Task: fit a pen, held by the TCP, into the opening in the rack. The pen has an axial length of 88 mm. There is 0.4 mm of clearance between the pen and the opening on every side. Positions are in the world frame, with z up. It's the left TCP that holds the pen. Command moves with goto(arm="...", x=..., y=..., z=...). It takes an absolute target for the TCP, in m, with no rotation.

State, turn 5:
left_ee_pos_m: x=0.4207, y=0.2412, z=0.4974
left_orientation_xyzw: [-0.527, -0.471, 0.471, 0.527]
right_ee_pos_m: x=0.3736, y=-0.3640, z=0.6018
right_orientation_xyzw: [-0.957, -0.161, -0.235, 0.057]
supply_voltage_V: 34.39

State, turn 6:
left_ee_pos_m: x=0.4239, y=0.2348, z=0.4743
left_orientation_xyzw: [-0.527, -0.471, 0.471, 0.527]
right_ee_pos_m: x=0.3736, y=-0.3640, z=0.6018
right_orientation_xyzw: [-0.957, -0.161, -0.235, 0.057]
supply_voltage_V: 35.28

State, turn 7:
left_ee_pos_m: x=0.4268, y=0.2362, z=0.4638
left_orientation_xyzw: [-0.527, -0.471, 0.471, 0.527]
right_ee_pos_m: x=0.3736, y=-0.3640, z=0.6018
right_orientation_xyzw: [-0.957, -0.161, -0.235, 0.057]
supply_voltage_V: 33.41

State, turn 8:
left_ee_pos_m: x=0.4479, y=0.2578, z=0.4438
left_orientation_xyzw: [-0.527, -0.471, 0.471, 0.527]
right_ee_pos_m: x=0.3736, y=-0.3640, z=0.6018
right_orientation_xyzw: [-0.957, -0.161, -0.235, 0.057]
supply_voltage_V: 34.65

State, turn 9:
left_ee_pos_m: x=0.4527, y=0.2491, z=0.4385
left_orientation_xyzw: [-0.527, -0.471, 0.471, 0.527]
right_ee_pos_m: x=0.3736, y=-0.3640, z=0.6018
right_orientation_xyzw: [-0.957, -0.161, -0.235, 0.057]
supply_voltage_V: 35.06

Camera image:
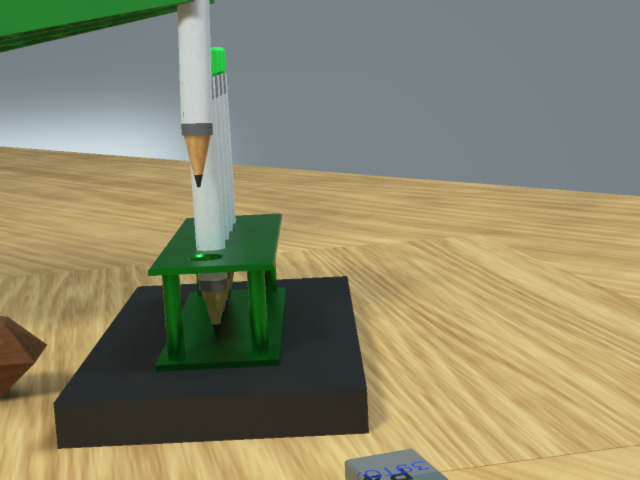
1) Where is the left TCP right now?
x=0.4527, y=0.2491, z=0.4385
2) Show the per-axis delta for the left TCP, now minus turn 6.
x=0.0288, y=0.0143, z=-0.0358
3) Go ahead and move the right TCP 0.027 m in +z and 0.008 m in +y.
goto(arm="right", x=0.3736, y=-0.3560, z=0.6288)
